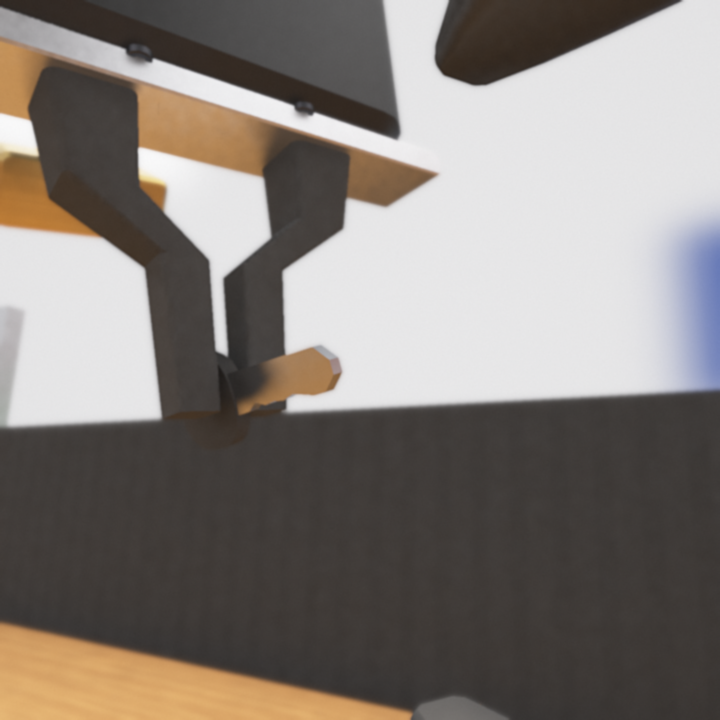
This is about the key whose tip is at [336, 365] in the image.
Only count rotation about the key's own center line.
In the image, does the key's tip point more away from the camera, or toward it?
toward
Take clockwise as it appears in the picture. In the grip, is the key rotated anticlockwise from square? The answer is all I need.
yes
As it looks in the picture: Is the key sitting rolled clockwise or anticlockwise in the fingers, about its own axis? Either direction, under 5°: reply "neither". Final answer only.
anticlockwise
